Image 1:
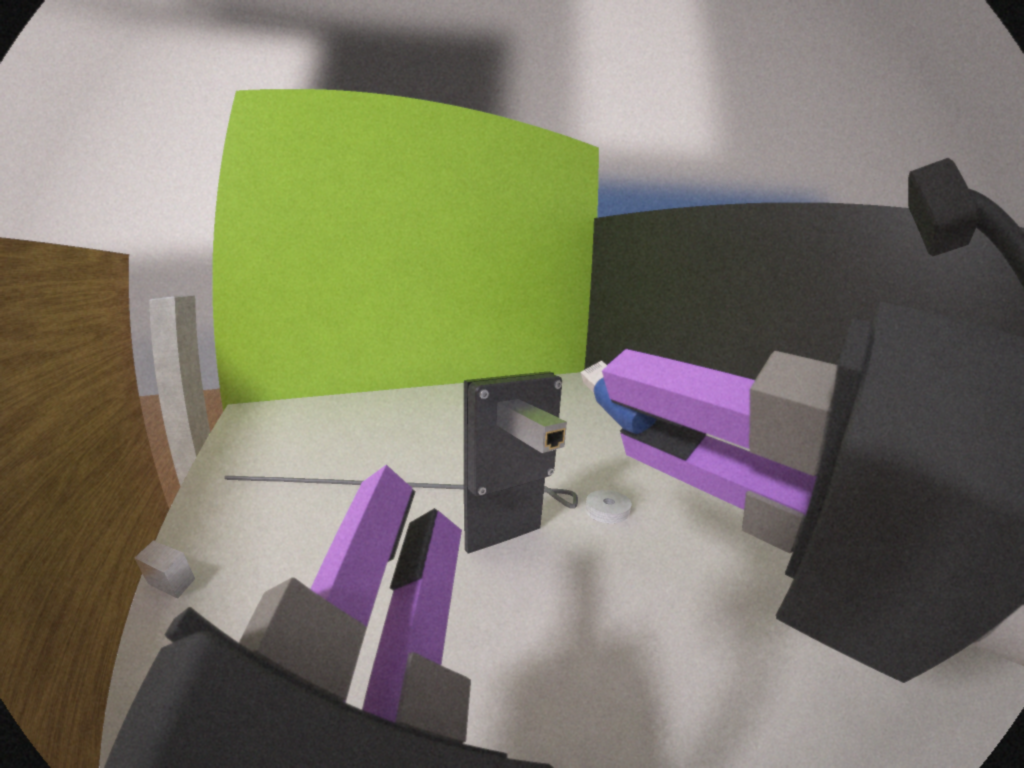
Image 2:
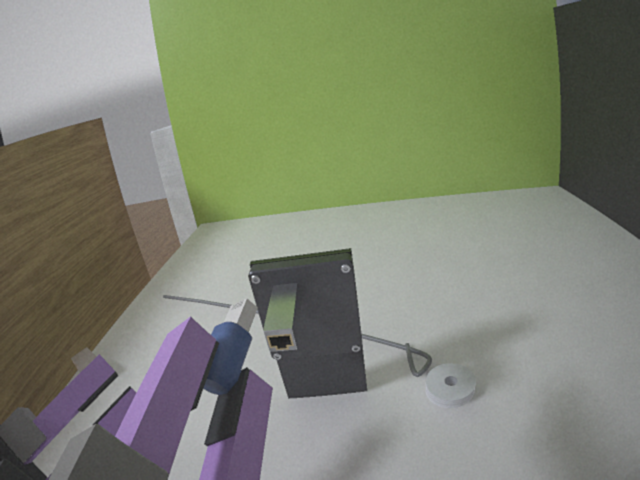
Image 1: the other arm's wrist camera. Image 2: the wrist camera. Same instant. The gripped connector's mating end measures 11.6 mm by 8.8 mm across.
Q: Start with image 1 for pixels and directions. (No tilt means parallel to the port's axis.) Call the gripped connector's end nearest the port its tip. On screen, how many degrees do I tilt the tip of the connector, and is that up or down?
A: 18°, down

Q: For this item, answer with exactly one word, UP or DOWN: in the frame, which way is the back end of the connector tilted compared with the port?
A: DOWN
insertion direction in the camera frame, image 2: [0.01, -0.41, 0.91]
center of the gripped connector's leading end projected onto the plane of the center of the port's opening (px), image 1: (555,360)
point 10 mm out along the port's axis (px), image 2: (278,352)
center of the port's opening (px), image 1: (555,437)
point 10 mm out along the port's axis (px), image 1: (566,443)
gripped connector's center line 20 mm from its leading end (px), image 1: (615,392)

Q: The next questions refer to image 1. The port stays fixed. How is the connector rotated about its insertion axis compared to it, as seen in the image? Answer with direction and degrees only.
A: counterclockwise 30 degrees

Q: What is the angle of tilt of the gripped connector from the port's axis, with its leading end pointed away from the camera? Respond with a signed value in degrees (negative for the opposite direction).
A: 5

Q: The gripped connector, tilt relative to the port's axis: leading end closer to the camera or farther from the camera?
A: farther
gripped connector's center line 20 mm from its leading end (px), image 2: (229,342)
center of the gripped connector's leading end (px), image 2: (244,306)
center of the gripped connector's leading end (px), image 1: (592,371)

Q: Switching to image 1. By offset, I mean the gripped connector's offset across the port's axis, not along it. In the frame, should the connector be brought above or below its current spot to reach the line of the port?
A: Below

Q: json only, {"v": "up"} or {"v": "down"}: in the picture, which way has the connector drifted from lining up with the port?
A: {"v": "up"}
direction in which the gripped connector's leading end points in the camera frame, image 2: [0.18, -0.63, 0.75]
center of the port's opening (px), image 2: (280,340)

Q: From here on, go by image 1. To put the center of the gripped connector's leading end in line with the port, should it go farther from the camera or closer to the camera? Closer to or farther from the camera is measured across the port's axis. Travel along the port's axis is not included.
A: farther

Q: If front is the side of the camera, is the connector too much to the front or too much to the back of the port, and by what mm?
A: Too much to the front, 22 mm.
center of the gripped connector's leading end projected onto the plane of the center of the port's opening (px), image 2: (254,275)

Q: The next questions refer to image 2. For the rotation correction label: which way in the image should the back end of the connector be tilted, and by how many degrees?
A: Right, 6°
